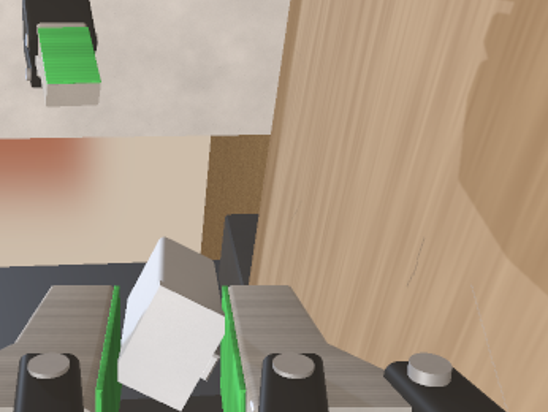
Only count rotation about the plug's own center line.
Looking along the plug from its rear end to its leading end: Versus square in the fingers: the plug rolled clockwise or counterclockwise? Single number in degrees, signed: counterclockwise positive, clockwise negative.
-27

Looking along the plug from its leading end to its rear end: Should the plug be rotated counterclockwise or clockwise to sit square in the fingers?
clockwise

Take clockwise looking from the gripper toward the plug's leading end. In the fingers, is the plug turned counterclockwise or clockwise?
clockwise

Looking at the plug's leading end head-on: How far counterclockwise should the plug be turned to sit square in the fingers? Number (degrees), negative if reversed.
-27

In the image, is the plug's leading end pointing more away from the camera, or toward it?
away
